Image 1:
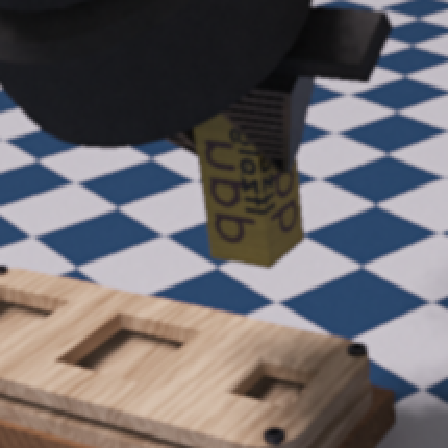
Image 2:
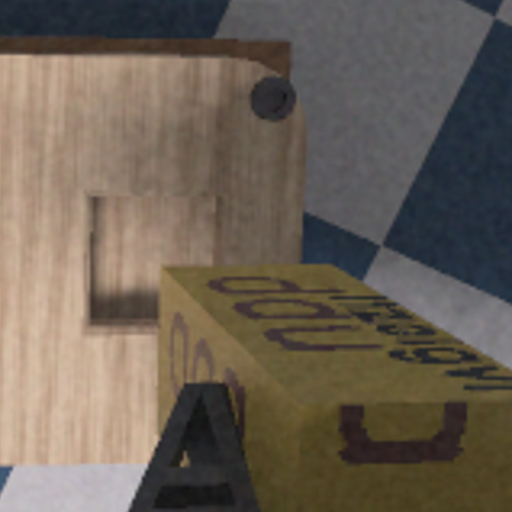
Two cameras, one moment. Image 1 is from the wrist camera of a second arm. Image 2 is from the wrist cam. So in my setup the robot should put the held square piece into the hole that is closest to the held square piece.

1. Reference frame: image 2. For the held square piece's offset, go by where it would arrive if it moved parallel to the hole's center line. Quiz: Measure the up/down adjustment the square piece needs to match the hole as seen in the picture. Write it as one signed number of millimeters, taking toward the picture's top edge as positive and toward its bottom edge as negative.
+0.7 mm
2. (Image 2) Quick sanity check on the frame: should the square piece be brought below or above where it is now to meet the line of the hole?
Above
